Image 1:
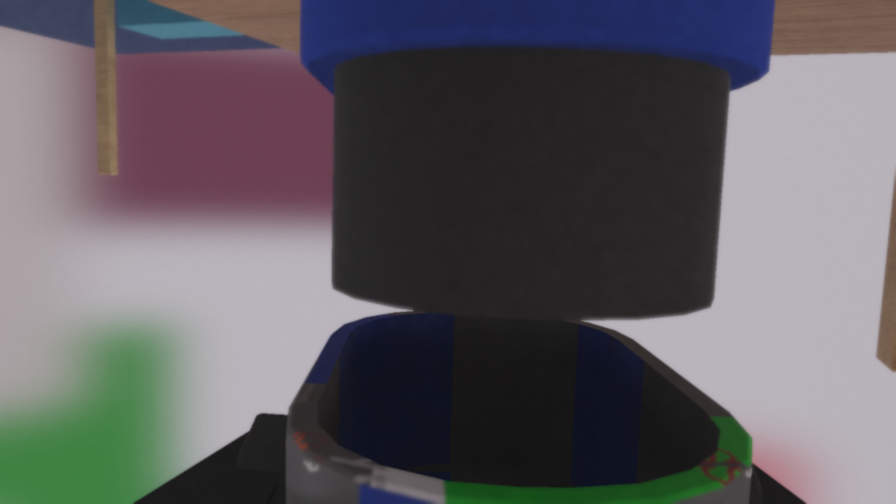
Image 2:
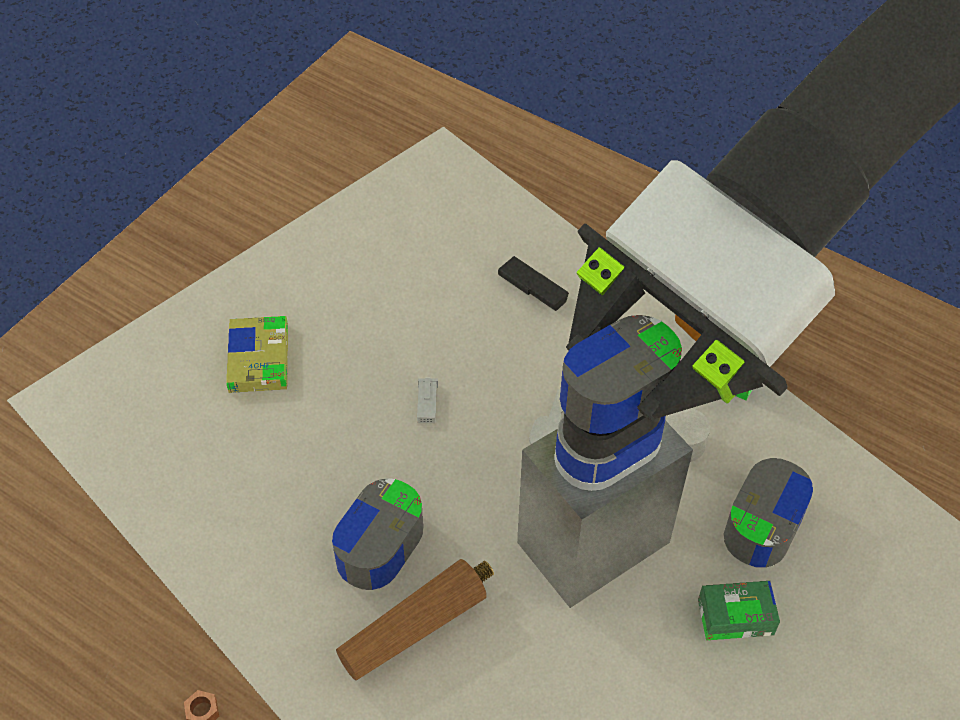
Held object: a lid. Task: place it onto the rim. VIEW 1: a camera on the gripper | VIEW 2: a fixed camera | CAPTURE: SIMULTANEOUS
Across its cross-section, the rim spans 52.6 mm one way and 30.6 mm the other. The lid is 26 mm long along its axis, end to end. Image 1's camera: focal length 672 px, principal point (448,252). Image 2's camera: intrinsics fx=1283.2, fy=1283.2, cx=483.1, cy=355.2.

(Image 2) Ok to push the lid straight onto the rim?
Yes. It's lined up and straight, so push it straight on.
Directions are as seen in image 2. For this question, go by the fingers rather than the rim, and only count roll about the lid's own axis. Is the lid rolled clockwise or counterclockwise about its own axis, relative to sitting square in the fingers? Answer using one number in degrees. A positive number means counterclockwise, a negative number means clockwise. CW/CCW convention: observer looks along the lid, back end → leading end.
-7
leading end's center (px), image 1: (496,365)
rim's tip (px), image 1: (500,265)
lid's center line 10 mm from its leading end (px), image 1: (492,459)
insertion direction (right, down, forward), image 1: [0.03, -0.99, -0.11]
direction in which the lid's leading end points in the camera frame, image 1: [0.03, -0.99, -0.11]
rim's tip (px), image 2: (614,402)
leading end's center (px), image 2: (617,390)
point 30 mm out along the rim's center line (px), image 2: (620,366)
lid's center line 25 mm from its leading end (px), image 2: (622,359)
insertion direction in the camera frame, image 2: [-0.01, 0.60, 0.80]
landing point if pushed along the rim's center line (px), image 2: (615,402)
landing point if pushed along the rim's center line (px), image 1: (500,266)
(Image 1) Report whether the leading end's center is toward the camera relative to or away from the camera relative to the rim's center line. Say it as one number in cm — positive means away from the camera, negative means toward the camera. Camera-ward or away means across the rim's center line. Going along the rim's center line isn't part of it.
-0.05
